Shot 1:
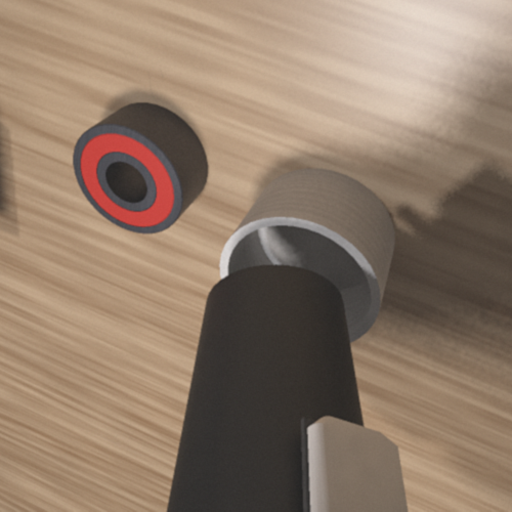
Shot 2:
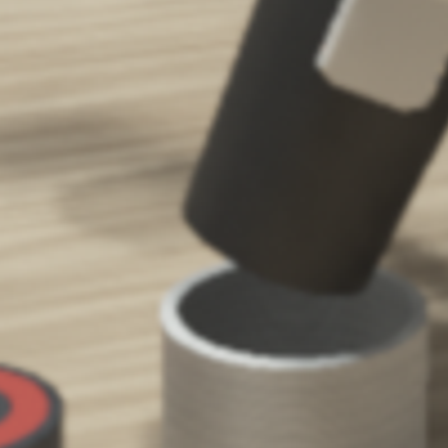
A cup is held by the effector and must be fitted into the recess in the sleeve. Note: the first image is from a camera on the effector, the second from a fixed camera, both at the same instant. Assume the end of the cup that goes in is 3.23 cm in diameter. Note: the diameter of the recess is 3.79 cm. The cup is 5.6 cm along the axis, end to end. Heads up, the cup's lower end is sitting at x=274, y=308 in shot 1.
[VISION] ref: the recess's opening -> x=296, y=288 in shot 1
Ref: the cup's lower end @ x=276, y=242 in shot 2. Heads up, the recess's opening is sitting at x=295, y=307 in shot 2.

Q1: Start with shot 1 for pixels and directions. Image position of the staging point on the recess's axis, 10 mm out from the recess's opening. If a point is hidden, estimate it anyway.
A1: x=284, y=314
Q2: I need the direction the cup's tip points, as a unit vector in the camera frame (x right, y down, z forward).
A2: [0.00, -0.71, 0.71]
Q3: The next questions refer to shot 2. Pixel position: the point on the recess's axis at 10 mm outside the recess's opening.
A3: x=295, y=249
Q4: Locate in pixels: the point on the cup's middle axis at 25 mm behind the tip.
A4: x=336, y=103
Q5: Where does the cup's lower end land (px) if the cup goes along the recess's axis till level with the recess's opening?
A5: x=275, y=306
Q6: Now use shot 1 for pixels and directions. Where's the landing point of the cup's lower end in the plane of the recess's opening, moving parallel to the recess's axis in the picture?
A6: x=288, y=279
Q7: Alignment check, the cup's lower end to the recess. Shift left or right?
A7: Right
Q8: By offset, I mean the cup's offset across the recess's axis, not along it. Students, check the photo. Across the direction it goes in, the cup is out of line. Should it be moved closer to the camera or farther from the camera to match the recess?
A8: Farther
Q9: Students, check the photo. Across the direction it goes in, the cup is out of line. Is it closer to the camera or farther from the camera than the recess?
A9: Closer
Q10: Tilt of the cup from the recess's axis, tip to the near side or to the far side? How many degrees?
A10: Near side, 6 deg
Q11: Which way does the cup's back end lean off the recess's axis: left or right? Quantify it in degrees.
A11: Right, 21 deg
